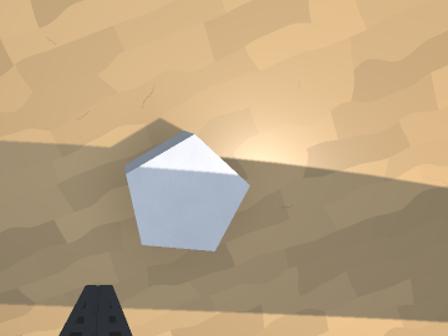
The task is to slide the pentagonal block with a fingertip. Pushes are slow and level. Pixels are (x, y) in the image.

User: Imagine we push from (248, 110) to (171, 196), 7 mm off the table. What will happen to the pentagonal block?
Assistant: It slides along with almost no turn.
